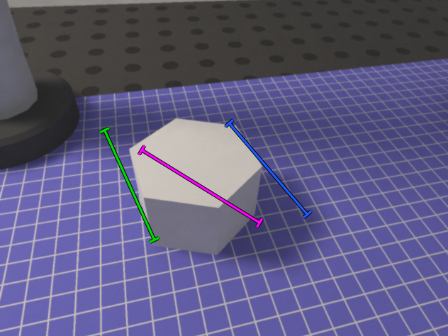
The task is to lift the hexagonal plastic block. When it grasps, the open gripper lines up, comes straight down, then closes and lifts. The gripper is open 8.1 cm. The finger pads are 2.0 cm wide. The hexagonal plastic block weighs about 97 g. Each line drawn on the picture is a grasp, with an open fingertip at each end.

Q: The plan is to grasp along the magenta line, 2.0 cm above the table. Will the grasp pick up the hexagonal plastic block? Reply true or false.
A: true
